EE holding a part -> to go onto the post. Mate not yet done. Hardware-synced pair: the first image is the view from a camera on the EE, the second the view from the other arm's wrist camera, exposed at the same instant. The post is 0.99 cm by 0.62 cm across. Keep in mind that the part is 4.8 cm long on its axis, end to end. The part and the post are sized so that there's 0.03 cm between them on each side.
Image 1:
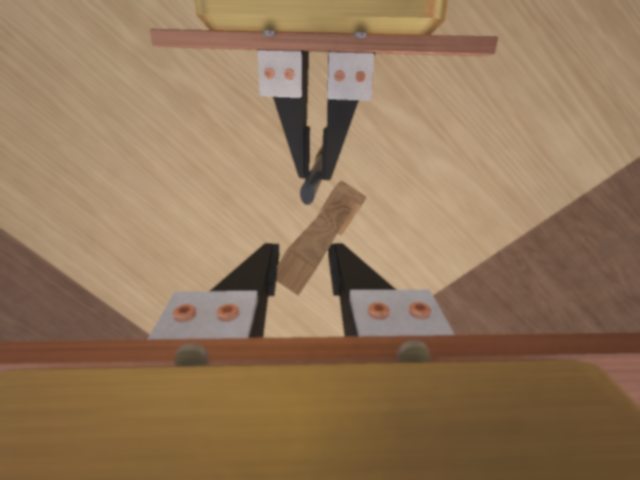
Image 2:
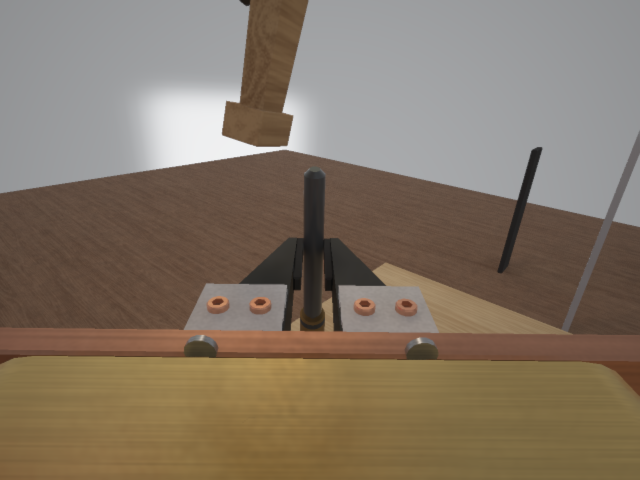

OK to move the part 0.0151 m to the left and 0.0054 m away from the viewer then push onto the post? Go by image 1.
Not yet. Swing the part's rear end 11 degrees to the right and 6 degrees toward the viewer, pivoting on its leading end. Roll it 27 degrees anticlockwise, as seen from its rear end. Then make that move, and slide it straight on.
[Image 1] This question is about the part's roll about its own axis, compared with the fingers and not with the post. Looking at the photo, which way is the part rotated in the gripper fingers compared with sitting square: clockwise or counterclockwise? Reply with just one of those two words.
clockwise
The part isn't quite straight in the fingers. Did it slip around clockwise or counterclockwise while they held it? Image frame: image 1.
It slipped around clockwise, 26 degrees.
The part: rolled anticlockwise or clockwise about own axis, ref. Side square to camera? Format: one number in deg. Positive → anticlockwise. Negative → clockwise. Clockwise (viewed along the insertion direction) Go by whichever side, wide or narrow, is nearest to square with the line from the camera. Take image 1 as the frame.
3
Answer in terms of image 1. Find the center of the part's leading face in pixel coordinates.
x=344, y=203
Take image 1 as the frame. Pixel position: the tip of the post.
x=306, y=195
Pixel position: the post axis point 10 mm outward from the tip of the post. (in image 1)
x=302, y=204
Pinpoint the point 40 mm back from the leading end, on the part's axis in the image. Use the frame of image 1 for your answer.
x=304, y=257
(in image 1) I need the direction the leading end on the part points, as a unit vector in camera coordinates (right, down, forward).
[0.35, -0.48, 0.80]
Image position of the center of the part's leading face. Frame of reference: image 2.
x=255, y=141
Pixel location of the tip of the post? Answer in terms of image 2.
x=314, y=169
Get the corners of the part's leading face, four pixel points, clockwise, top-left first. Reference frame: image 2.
x=219, y=135, x=254, y=136, x=288, y=146, x=257, y=147
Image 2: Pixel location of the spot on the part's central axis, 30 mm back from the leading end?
x=277, y=16
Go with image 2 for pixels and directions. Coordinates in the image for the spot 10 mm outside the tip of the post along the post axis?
x=315, y=132
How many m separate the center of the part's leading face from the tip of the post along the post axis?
0.0075 m
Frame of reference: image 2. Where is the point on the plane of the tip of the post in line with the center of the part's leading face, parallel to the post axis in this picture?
x=257, y=168
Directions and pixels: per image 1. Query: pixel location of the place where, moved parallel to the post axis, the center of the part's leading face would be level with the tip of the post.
x=345, y=196
